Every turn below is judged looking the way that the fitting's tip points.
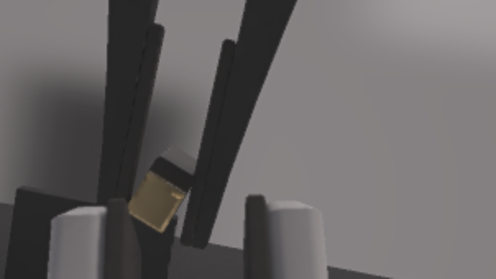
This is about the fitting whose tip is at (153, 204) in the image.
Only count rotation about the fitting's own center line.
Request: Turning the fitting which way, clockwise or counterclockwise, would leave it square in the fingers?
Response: Clockwise
